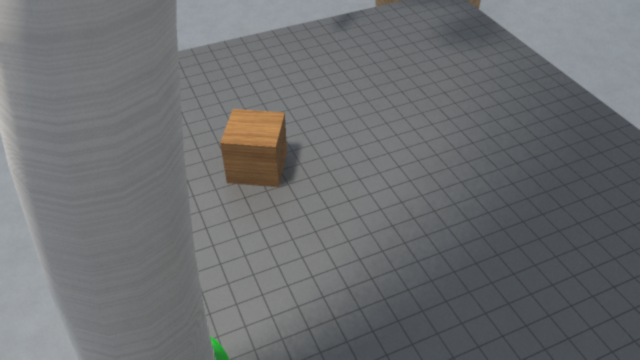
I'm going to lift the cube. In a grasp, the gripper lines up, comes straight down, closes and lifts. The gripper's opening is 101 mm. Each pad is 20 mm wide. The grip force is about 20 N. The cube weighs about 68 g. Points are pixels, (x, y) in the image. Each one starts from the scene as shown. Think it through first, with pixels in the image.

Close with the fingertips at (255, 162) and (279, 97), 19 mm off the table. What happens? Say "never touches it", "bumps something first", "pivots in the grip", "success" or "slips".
Way in: a finger hits the cube at (263, 139).
Answer: bumps something first

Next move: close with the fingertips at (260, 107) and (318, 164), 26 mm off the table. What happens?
Way in: clear.
The fingers overlap it by 22 mm from their tips.
They meet a corner or a slope.
That's too steep for friction to hold.
Answer: It slips out as the fingers close.

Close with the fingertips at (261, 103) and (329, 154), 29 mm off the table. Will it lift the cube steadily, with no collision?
Way in: clear.
The fingers overlap it by 19 mm from their tips.
They only catch its edge, so the first finger pushes it aside.
Answer: No
